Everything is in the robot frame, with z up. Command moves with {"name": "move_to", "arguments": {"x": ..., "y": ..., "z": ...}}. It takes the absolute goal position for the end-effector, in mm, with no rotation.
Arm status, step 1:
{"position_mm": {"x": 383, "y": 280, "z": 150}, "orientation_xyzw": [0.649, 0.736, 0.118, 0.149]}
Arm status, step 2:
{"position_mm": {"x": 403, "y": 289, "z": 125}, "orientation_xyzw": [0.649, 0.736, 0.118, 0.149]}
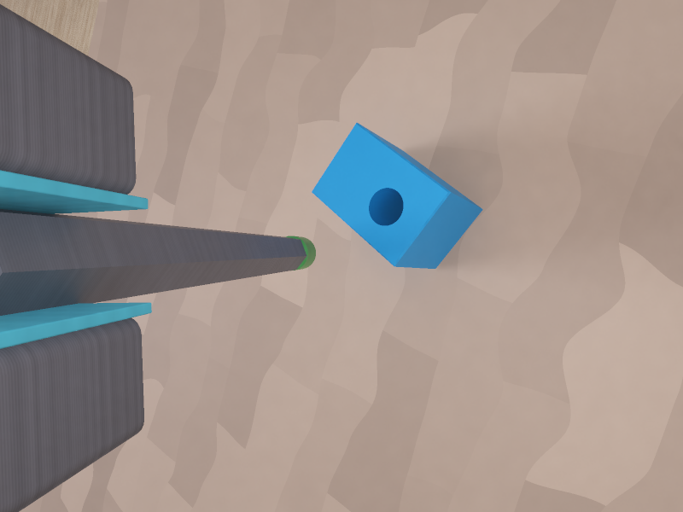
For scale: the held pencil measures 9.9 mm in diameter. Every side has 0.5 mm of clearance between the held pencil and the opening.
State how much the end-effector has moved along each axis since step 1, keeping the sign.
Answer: {"x": 20, "y": 9, "z": -25}

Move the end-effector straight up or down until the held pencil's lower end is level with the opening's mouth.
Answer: {"name": "move_to", "arguments": {"x": 403, "y": 289, "z": 122}}

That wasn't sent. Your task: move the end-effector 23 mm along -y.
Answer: {"name": "move_to", "arguments": {"x": 403, "y": 266, "z": 125}}
